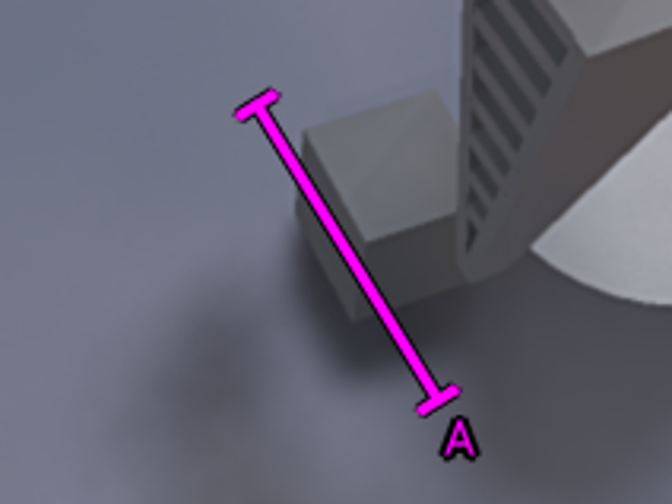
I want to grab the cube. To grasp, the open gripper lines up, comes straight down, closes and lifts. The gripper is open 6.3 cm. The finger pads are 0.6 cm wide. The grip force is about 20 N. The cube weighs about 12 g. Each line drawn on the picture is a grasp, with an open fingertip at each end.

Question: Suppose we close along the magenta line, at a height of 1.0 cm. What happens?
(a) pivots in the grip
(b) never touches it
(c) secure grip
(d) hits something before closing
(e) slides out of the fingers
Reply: c
